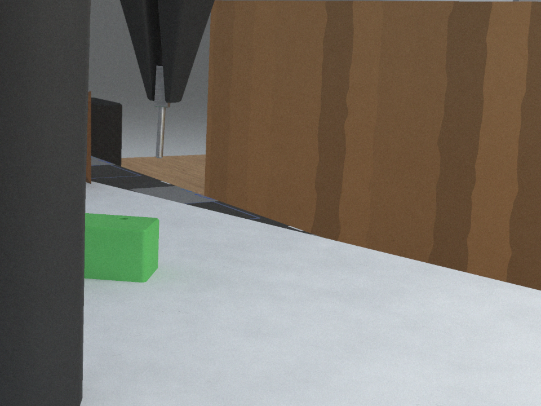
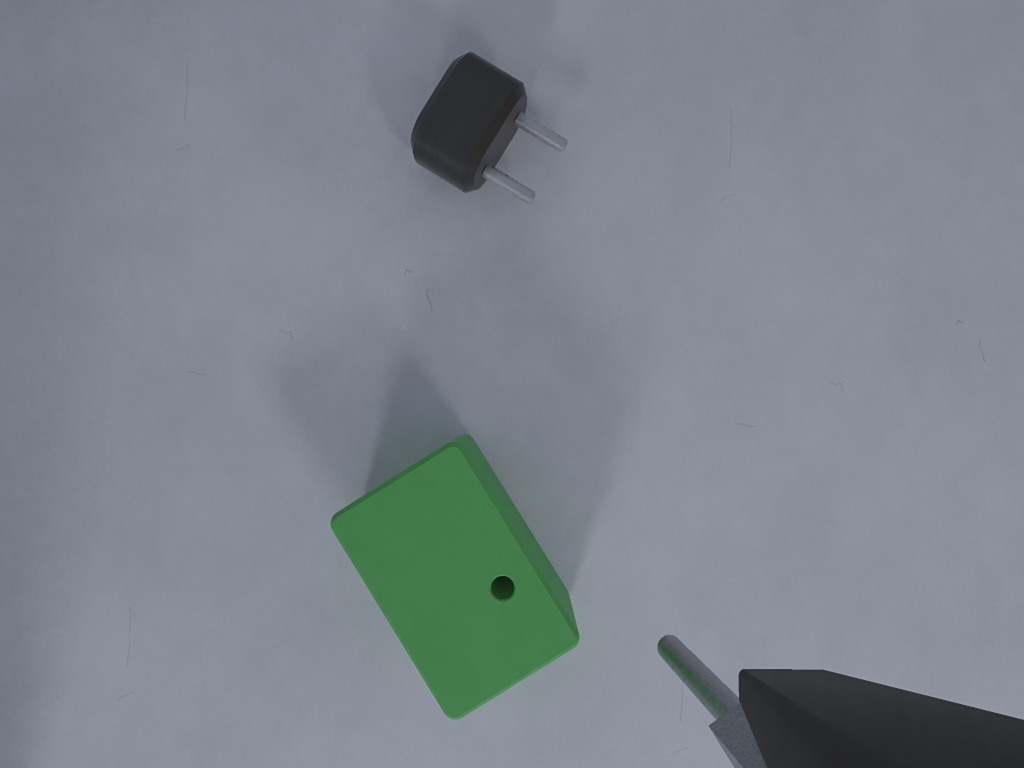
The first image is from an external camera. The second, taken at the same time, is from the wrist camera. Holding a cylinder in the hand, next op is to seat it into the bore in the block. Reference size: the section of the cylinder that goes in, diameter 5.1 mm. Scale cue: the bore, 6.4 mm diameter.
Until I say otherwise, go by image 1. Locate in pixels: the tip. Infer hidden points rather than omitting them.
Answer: (159, 157)
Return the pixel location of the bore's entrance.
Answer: (122, 218)
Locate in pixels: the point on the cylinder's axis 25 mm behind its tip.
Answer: (161, 123)
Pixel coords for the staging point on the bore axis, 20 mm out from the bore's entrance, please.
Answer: (123, 190)
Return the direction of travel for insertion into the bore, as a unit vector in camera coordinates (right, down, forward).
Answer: [-0.05, 0.98, 0.19]
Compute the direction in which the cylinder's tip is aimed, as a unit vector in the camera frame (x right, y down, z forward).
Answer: [-0.07, 0.99, 0.08]
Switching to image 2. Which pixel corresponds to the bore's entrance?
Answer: (502, 588)
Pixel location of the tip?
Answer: (668, 646)
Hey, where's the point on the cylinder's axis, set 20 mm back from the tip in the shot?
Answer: (706, 686)
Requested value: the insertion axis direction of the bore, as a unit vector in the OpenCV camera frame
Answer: [0.01, 0.02, 1.00]
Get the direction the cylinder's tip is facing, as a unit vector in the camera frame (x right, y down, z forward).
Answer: [-0.09, 0.07, 0.99]
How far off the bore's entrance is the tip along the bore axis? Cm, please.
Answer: 3.95 cm
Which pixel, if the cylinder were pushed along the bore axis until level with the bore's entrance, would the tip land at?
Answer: (633, 587)
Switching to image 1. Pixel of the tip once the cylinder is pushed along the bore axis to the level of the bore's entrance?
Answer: (157, 211)
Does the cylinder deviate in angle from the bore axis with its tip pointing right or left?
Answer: left
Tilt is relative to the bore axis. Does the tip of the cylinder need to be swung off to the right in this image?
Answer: Yes.
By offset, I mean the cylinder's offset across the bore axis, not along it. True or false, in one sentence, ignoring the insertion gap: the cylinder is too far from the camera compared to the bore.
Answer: True, it is too far from the camera.
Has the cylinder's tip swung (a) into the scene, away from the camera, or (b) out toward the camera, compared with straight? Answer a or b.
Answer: b
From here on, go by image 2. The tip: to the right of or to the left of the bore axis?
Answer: right
